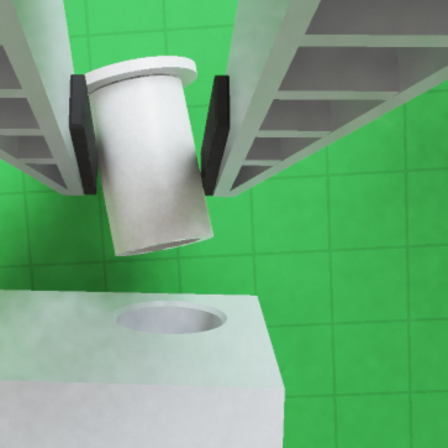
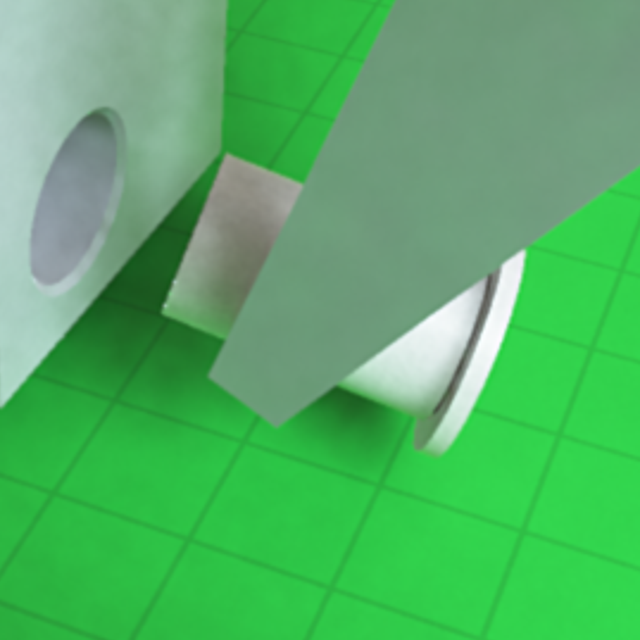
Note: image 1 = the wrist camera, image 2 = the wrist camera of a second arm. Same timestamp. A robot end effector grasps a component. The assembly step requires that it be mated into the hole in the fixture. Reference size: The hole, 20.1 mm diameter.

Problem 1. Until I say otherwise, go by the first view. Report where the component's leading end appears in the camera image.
(164, 246)
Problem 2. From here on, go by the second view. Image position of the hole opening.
(80, 202)
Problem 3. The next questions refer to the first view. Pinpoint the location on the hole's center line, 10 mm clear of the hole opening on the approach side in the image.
(170, 264)
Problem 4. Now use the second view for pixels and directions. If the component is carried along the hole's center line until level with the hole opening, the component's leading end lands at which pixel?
(84, 196)
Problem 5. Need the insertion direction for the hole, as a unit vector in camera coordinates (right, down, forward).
[-0.88, -0.28, 0.39]
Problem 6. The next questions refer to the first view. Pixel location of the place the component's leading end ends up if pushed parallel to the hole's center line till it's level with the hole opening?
(163, 316)
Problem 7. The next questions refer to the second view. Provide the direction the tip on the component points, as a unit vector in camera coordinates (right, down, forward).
[-0.93, -0.37, 0.05]
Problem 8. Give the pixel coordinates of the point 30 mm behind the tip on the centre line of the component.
(453, 338)
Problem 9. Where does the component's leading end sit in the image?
(193, 233)
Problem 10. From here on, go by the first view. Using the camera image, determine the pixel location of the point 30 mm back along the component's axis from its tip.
(133, 91)
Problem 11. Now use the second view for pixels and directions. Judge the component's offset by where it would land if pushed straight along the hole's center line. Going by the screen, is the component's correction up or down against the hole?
The correction is down on the screen.
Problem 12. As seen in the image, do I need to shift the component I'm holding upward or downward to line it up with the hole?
downward
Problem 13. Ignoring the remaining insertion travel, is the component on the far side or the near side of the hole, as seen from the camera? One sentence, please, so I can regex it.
It is on the far side.
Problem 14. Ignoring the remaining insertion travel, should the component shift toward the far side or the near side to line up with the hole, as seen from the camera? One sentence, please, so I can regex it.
It should shift toward the near side.
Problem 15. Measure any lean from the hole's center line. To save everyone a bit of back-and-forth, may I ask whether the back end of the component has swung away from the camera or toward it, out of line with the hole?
Away
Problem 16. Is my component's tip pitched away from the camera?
No.
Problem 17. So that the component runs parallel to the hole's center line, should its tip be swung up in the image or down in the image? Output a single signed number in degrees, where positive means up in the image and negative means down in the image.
-3.4
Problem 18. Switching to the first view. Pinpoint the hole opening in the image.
(169, 316)
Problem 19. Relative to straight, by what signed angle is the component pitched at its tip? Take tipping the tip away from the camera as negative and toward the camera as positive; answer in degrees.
+16.3°
